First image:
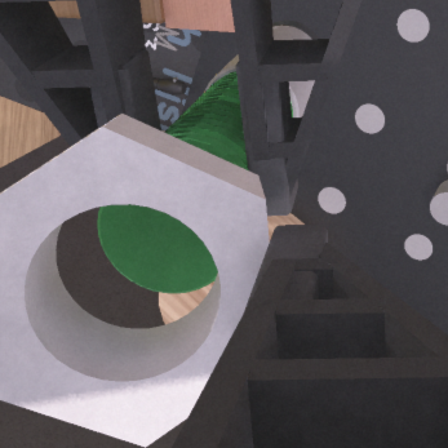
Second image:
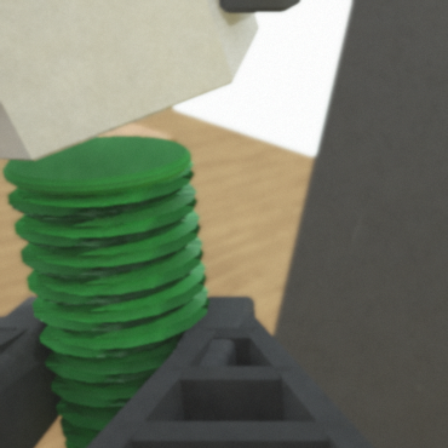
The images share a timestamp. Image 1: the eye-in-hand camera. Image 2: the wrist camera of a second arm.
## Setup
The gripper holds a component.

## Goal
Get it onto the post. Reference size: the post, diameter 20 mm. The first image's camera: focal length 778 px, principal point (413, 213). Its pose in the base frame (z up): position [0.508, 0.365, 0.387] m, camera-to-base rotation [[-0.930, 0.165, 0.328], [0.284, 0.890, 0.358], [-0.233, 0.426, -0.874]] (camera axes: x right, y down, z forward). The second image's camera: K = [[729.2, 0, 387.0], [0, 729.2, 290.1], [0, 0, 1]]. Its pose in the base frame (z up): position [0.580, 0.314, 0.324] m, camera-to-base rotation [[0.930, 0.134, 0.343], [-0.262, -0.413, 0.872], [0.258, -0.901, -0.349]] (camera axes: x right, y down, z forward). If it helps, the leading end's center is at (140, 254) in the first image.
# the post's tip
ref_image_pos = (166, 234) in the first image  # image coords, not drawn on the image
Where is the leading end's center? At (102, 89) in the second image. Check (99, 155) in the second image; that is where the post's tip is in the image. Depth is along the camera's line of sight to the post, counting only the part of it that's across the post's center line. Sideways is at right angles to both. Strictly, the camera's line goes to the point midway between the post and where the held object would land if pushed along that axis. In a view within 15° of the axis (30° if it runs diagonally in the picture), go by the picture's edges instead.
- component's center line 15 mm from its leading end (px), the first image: (127, 289)
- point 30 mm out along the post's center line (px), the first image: (87, 347)
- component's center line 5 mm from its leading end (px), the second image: (80, 41)
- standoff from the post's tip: 7.0 mm
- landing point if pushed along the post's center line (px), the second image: (113, 155)
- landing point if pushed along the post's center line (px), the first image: (155, 233)
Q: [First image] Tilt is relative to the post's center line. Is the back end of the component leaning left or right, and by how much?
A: Right, 12°
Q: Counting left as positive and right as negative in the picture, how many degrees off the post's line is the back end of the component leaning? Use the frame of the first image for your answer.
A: -12°
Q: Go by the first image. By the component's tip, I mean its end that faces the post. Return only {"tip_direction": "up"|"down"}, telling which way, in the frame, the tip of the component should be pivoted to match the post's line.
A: {"tip_direction": "up"}
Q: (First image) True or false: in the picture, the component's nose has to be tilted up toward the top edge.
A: True
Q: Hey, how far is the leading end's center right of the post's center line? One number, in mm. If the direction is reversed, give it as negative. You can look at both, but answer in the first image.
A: -1.5
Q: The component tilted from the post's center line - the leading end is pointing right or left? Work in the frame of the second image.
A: right
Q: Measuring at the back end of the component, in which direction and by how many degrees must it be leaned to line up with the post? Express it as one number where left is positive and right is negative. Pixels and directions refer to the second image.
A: -15°
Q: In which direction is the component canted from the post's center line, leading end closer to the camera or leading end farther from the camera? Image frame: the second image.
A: farther
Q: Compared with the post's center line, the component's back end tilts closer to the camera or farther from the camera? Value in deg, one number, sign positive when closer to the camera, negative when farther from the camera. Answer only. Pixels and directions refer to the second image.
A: 4
